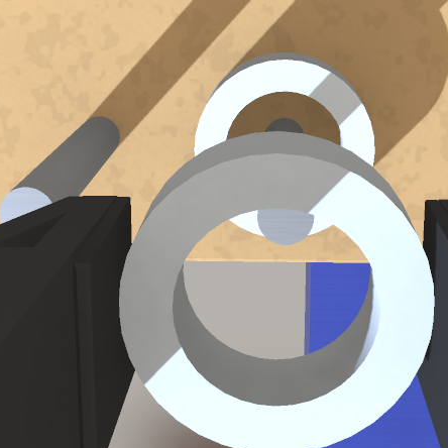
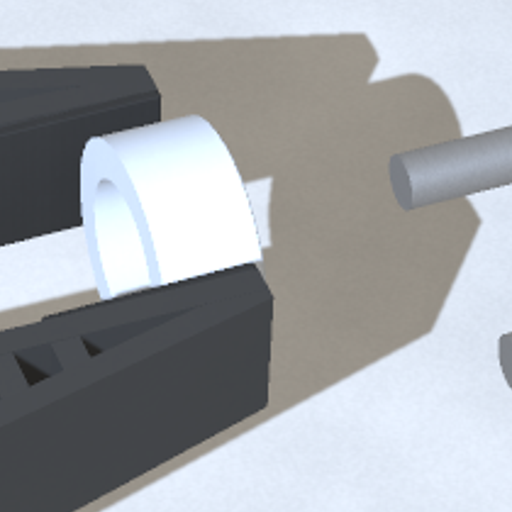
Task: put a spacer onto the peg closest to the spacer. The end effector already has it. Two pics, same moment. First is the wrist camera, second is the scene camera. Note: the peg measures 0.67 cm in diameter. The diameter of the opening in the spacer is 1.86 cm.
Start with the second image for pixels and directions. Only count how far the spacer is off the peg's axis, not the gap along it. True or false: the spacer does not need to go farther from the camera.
False

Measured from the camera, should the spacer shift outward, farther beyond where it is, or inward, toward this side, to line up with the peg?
Outward

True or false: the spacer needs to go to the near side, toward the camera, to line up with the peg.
False

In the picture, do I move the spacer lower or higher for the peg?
Move it higher in the picture.

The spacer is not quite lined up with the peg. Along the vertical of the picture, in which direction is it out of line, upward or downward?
Downward

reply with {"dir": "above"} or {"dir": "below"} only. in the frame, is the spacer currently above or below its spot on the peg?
{"dir": "below"}
